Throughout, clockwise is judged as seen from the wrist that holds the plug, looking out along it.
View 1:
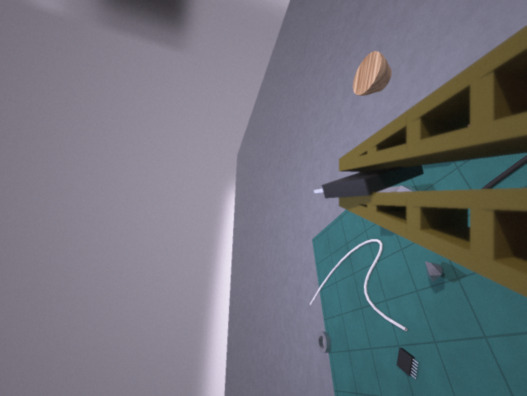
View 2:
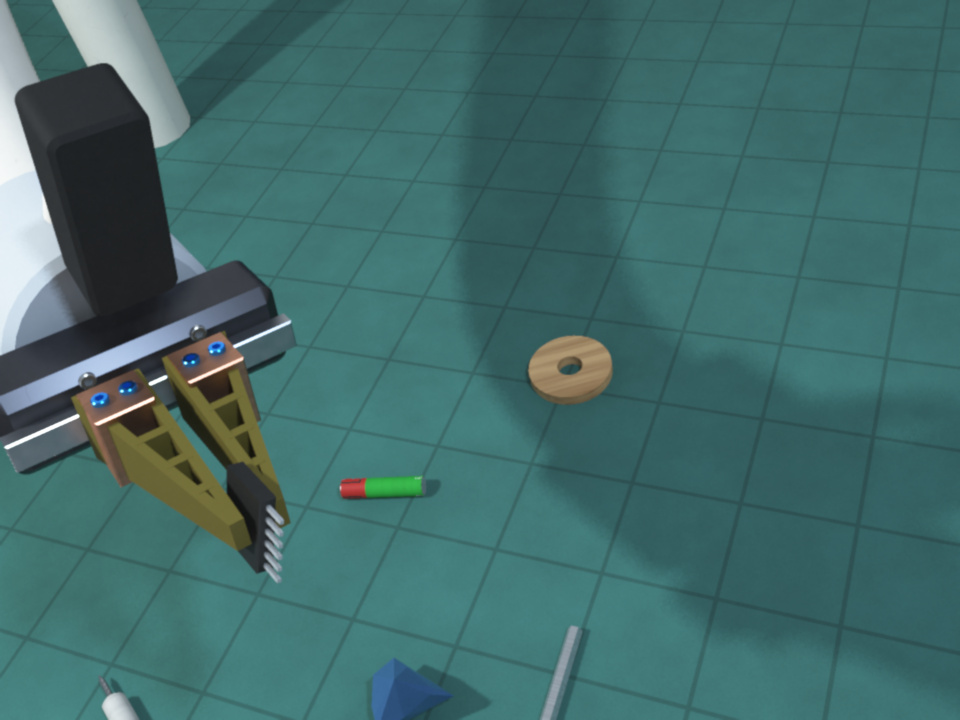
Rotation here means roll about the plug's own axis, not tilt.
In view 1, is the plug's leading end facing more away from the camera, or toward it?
away

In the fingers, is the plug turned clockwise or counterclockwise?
counterclockwise
